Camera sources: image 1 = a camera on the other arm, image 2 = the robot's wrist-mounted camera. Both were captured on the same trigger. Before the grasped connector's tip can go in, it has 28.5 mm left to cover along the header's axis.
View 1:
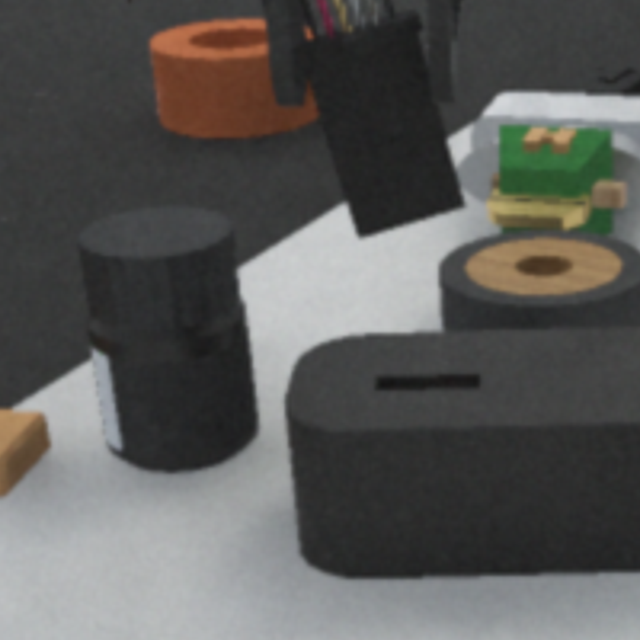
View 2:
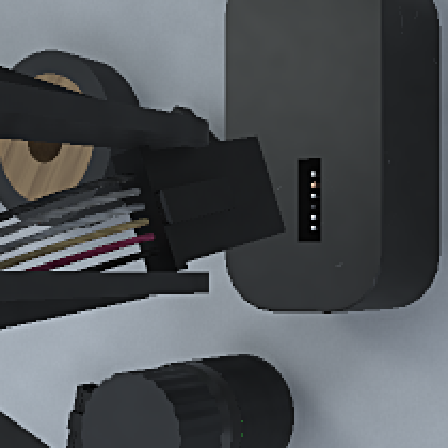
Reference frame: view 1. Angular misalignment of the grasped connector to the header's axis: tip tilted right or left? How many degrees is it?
right, 12°

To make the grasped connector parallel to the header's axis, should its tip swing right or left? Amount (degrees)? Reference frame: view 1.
left, 12°

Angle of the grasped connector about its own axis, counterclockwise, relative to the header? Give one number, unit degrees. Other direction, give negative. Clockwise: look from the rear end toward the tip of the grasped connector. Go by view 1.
12

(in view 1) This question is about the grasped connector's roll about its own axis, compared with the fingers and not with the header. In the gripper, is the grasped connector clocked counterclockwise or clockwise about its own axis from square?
counterclockwise

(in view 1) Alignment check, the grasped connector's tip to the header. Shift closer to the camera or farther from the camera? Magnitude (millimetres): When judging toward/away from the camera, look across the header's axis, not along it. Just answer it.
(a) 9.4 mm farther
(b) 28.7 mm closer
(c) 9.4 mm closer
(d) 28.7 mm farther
a

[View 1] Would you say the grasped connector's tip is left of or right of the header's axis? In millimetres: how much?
left, 1.1 mm

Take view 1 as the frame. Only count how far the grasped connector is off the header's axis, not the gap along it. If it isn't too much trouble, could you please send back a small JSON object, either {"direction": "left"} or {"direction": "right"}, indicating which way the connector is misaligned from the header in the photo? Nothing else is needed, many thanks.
{"direction": "left"}

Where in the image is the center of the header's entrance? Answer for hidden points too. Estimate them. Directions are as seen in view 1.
(428, 382)

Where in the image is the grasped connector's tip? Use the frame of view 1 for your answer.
(410, 219)

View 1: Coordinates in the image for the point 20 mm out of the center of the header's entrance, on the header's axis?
(420, 254)

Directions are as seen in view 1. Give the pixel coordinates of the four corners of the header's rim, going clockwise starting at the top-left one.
(376, 376), (480, 374), (480, 388), (374, 390)

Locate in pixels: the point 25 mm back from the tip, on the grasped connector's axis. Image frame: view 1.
(356, 37)

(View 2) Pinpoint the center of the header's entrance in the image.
(309, 200)

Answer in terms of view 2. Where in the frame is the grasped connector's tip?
(261, 187)

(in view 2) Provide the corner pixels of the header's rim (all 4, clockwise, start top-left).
(297, 159), (320, 157), (320, 242), (297, 242)

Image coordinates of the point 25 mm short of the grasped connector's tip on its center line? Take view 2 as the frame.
(149, 212)

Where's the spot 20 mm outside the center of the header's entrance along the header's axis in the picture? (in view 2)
(243, 191)

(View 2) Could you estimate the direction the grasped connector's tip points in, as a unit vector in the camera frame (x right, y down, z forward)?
[0.42, -0.22, 0.88]

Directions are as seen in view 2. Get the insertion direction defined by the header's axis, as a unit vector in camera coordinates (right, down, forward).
[0.43, 0.00, 0.90]

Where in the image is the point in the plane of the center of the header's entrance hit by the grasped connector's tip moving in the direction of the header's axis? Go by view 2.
(353, 200)

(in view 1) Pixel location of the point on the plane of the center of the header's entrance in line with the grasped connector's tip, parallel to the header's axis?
(422, 410)
